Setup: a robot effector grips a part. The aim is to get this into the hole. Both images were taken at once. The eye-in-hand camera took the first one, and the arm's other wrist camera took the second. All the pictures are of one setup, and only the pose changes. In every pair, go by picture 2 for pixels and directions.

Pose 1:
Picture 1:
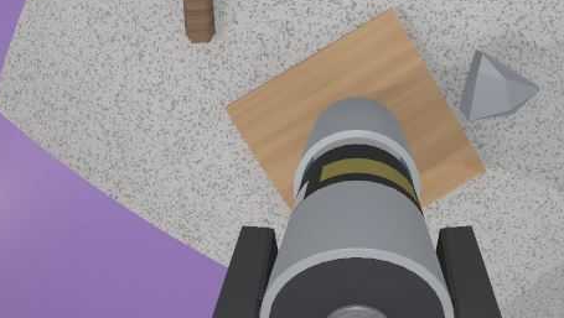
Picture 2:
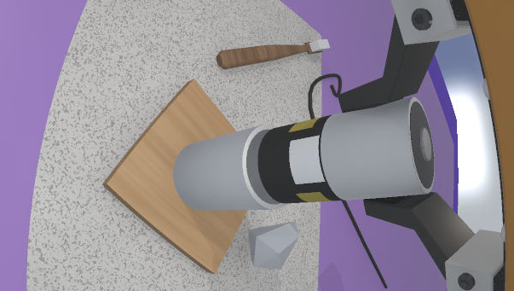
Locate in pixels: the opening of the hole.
(273, 166)

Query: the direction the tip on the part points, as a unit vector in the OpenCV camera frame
[-0.78, 0.14, 0.61]

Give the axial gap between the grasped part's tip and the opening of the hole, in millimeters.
5.7 mm

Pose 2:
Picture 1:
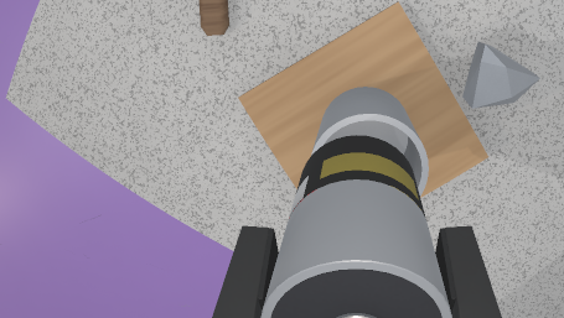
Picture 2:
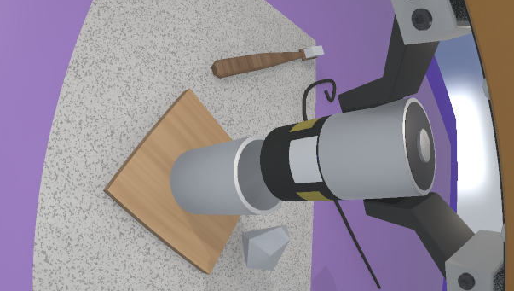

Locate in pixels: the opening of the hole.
(263, 174)

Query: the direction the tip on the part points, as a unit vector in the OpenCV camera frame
[-0.74, 0.13, 0.66]

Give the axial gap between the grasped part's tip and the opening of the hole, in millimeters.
15.3 mm

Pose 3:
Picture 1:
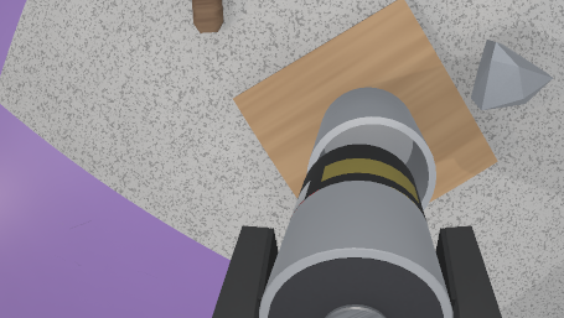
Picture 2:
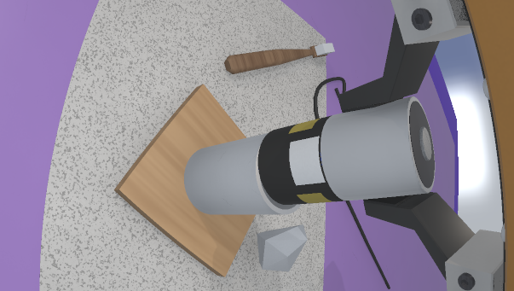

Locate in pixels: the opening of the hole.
(284, 172)

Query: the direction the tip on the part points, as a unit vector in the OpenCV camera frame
[-0.78, 0.15, 0.61]

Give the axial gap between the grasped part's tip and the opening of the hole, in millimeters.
3.9 mm
